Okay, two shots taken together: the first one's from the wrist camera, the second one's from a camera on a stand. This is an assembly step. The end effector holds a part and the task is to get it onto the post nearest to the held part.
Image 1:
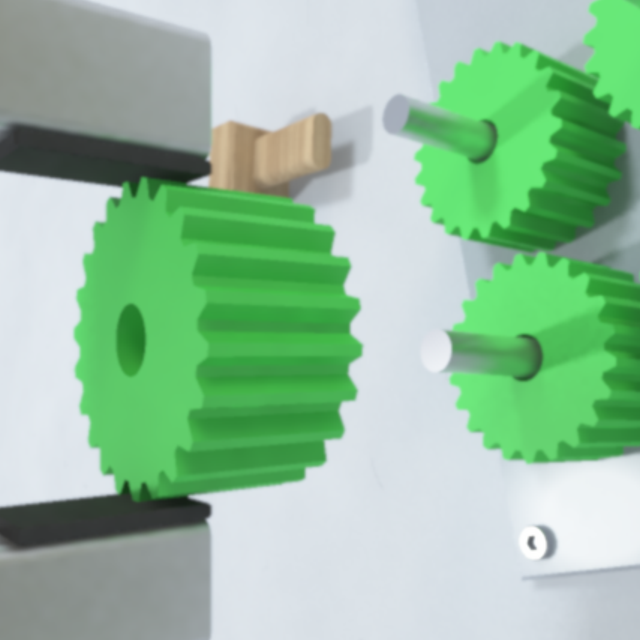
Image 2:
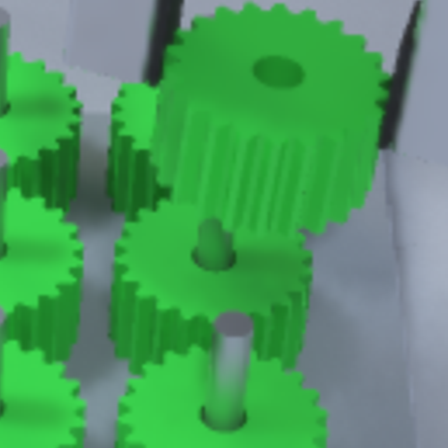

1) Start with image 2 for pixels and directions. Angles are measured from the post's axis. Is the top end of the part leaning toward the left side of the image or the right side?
Right side
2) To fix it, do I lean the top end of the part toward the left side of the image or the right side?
Left side
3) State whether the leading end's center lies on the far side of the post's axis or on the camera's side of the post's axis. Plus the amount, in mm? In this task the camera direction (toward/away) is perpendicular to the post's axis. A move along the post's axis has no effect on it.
2.5 mm to the far side
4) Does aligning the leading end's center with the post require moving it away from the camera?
No
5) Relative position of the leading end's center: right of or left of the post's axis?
Right
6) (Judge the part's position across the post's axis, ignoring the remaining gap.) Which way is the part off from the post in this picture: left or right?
right
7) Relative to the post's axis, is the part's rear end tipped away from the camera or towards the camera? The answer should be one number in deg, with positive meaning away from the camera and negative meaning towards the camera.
-1
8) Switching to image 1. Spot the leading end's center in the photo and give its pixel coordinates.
(273, 341)
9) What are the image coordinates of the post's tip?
(435, 350)
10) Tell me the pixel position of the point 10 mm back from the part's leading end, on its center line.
(183, 340)
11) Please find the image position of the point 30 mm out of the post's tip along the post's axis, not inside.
(223, 333)
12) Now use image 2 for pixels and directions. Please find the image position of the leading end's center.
(260, 164)
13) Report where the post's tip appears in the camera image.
(234, 324)
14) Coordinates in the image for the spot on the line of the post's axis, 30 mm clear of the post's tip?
(254, 149)
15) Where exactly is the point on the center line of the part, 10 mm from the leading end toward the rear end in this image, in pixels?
(272, 104)
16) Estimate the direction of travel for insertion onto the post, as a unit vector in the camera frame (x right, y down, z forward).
[-0.03, 0.76, 0.65]
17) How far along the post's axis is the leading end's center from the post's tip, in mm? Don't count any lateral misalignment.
25.7 mm
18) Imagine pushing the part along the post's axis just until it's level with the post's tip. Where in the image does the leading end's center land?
(243, 312)
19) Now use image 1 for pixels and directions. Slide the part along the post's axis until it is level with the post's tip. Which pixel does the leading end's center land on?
(450, 355)
